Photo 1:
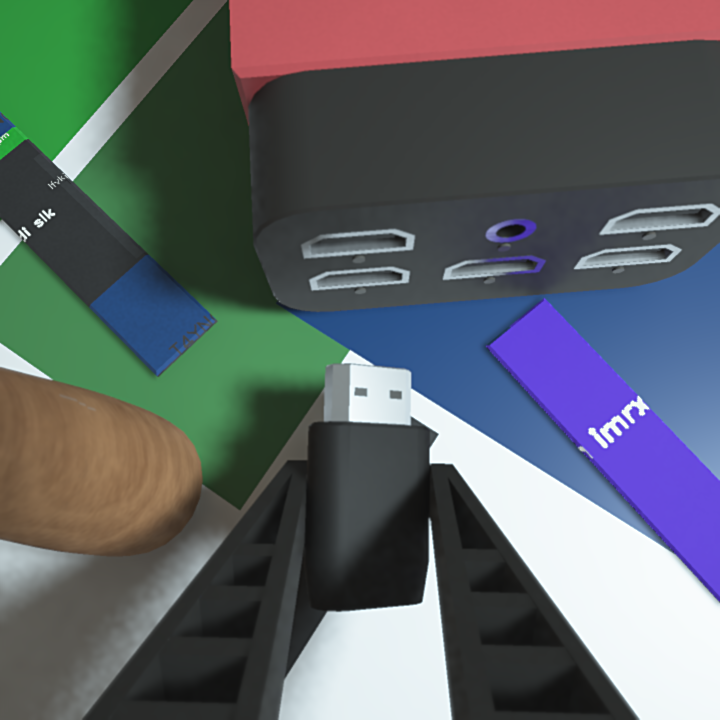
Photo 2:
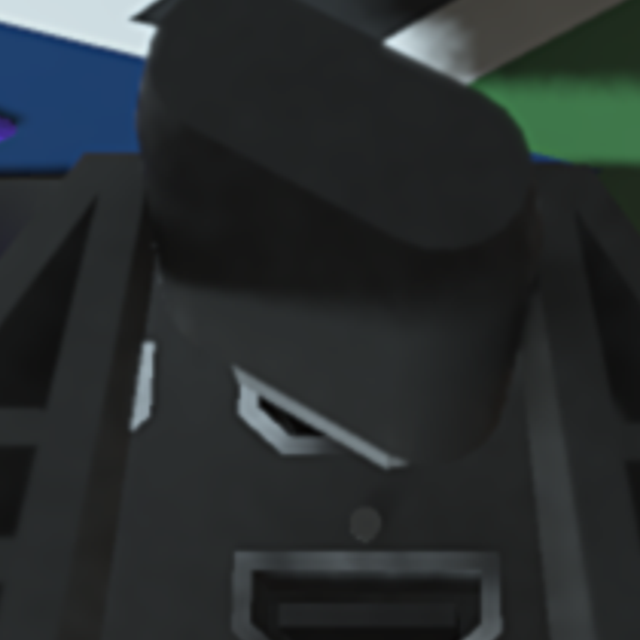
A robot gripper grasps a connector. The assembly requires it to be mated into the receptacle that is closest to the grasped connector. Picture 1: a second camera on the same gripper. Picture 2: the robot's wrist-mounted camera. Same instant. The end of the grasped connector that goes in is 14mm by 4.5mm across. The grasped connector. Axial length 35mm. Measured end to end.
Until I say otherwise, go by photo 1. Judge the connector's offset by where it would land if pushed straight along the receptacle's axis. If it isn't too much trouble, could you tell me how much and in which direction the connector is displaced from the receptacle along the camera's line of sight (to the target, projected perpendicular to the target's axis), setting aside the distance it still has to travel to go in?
3.8 mm toward the camera
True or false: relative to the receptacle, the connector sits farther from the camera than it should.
False
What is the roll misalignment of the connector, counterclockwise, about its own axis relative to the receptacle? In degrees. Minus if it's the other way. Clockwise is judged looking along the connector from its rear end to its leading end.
-29
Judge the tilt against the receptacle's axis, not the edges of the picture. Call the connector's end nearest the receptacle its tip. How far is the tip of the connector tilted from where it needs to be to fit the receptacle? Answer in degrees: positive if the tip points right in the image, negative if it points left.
+6°
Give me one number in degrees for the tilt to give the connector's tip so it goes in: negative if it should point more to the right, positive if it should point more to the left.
+6°
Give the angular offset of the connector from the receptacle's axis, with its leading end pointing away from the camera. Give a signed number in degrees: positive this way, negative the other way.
-6
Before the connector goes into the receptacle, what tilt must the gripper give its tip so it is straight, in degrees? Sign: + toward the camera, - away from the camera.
-6°
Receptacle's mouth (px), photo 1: (359, 277)
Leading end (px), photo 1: (371, 367)
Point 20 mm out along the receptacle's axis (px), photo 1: (369, 392)
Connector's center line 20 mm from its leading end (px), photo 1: (369, 497)
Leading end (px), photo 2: (330, 393)
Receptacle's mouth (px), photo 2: (366, 397)
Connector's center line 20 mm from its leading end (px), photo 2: (333, 253)
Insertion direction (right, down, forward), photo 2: [0.11, 0.48, 0.87]
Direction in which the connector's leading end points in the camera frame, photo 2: [0.00, 0.57, 0.82]
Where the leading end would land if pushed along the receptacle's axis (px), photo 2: (356, 455)
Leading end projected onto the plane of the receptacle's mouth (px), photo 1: (363, 268)
